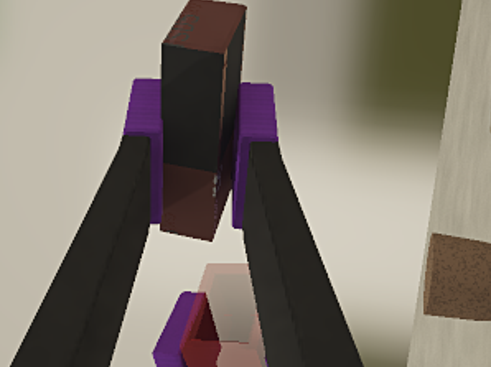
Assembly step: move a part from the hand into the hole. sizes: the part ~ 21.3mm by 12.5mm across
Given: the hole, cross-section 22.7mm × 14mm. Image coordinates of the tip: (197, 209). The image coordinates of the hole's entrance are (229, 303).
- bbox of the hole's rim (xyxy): [193, 271, 263, 339]
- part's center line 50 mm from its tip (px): (206, 22)
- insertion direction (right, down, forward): [0.28, 0.80, 0.53]
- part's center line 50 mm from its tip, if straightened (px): (133, 28)
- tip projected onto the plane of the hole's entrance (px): (227, 295)
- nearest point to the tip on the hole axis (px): (199, 217)
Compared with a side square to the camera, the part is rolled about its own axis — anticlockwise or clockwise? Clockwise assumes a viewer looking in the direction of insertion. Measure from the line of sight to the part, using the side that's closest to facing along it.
clockwise
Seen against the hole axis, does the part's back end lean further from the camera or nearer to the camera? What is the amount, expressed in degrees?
nearer, 5 degrees
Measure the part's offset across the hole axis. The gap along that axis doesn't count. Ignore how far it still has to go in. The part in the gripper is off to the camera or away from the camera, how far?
Away from the camera, 3 mm.
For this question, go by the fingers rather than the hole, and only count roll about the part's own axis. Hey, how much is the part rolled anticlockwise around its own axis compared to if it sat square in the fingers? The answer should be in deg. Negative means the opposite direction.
-13
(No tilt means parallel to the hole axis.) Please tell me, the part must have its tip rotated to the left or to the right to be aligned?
To the right.
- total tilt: 17 degrees
